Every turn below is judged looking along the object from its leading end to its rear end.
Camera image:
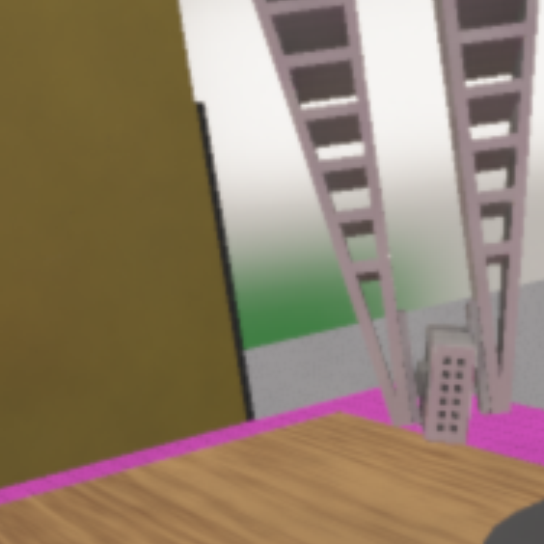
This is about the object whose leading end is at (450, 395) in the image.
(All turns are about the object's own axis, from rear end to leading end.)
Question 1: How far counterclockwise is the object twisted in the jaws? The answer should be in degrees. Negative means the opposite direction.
-13
